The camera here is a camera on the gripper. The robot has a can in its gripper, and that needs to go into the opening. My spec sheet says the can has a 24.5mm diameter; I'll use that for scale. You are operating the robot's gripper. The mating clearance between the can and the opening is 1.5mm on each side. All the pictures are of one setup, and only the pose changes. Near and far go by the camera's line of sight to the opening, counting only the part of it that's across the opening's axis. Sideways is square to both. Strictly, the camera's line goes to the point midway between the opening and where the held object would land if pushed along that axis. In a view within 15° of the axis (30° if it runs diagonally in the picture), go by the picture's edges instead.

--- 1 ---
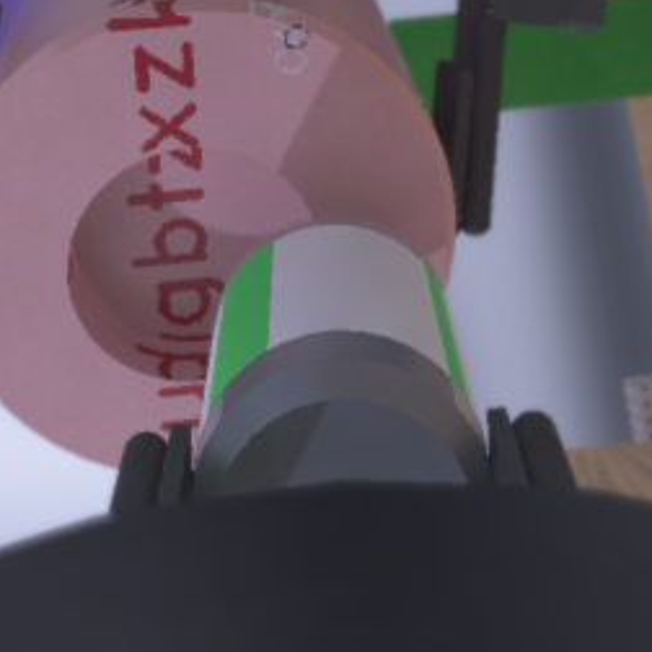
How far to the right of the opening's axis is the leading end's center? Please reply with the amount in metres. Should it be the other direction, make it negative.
0.0141

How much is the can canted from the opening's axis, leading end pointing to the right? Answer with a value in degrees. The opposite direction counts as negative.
5

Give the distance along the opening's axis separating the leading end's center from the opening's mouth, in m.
0.0059

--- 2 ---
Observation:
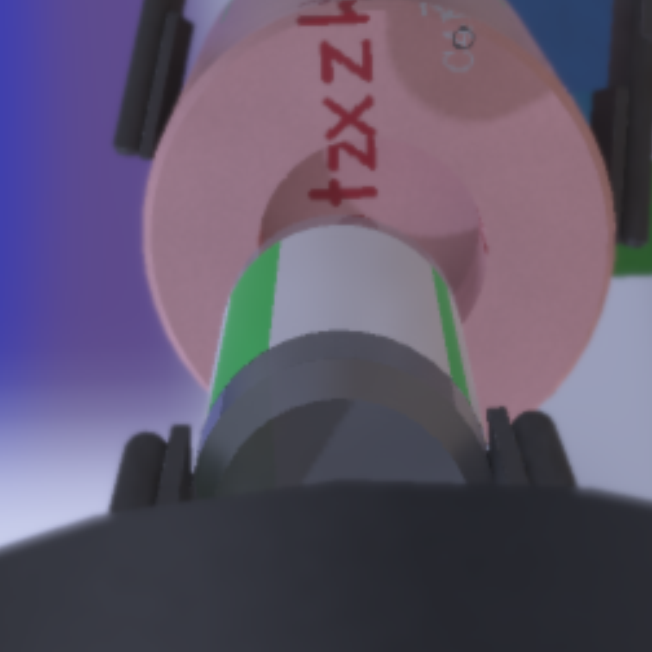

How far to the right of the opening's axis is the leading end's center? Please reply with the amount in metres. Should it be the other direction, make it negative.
-0.0037

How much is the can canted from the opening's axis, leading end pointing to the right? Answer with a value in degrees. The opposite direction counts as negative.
0

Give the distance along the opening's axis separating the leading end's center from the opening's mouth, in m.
0.0154

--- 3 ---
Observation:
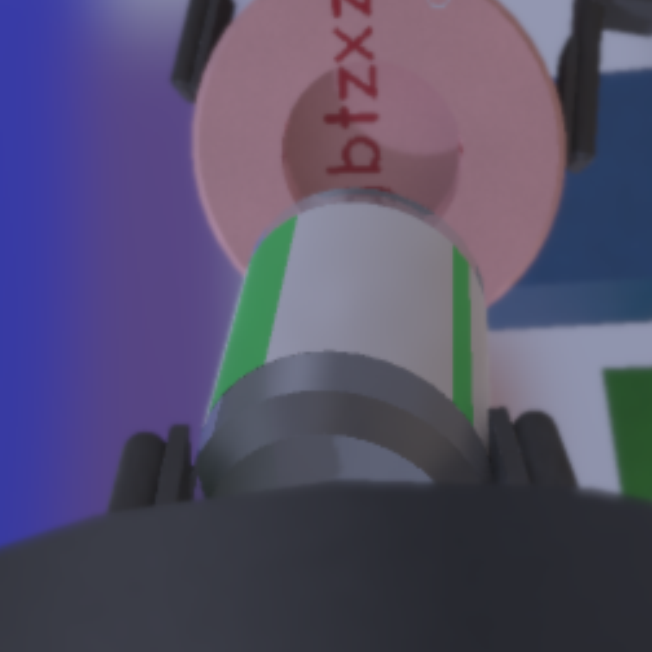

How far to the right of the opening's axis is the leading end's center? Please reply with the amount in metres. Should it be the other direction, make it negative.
0.0002

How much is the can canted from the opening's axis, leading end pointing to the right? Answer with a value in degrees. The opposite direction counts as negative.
3

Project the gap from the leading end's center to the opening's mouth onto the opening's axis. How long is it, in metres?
Hard to tell from nearly end-on: about 0.0420 to 0.0600 m. A side view would help.

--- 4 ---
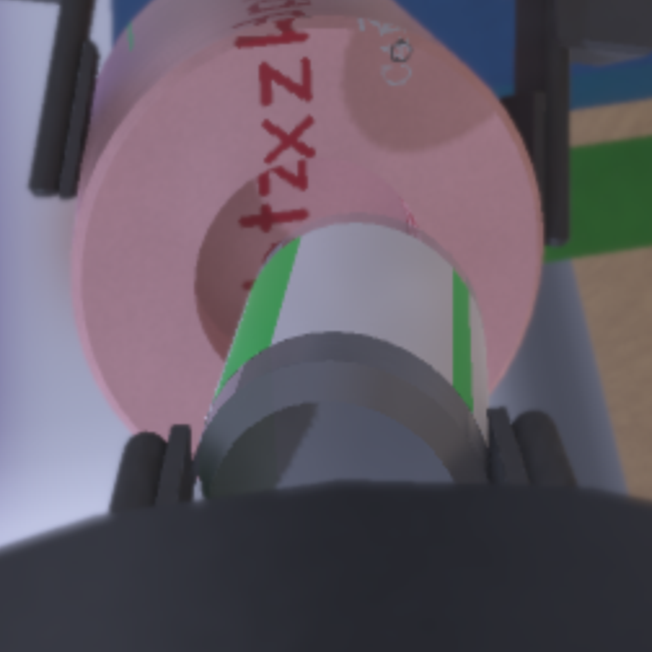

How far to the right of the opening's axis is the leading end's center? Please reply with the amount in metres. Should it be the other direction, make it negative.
0.0037

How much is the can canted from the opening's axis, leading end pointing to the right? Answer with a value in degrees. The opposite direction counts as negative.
17

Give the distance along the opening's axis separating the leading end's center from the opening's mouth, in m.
0.0141

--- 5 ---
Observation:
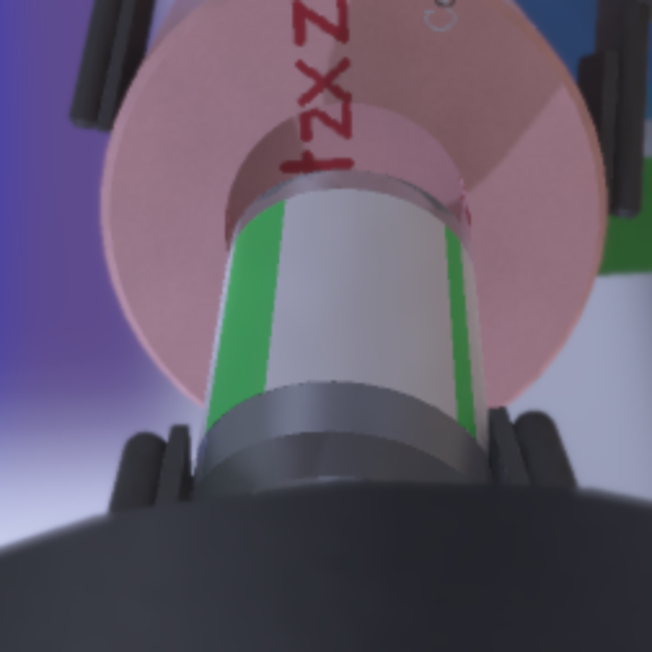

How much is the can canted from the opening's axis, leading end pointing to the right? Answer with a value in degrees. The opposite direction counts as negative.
6

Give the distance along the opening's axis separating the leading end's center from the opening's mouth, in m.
0.0093

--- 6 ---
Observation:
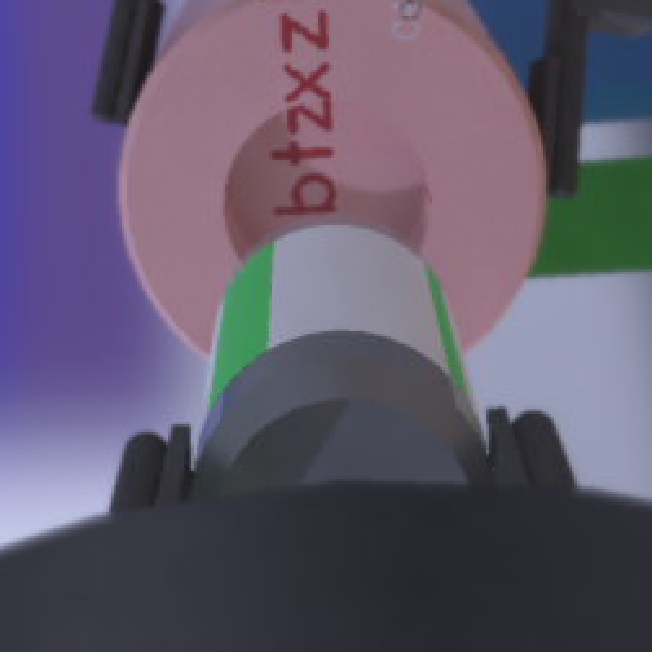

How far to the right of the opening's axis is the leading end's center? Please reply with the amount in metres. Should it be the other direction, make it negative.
0.0000

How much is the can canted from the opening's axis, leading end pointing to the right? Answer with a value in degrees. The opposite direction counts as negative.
0

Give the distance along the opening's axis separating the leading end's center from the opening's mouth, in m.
0.0286

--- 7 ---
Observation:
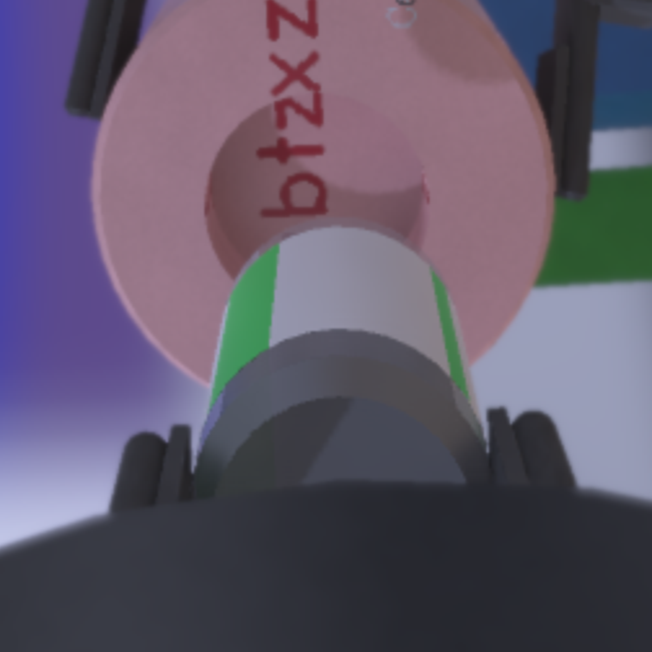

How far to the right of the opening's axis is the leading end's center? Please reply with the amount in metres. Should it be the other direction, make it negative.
0.0022

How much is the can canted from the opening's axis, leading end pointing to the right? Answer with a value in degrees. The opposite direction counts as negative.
1

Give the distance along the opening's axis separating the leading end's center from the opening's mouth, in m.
0.0178

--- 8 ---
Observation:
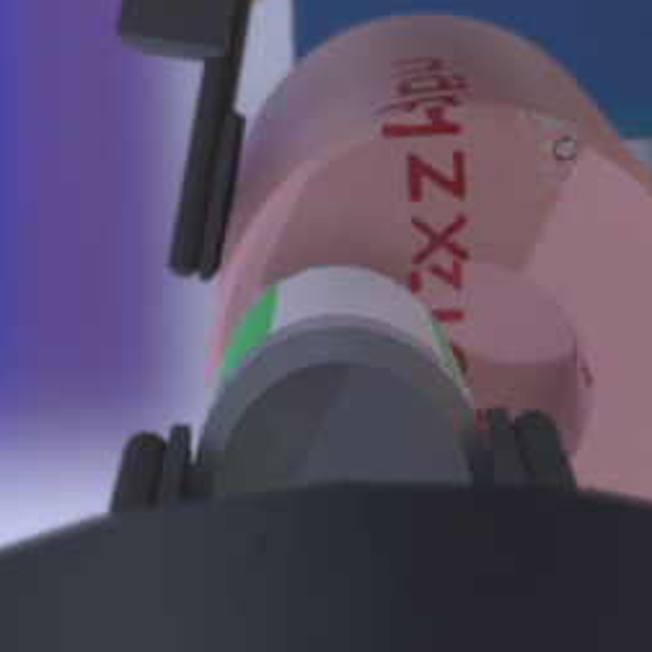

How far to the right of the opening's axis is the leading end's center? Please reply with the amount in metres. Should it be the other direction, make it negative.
-0.0132

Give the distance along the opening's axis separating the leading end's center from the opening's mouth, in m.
0.0028
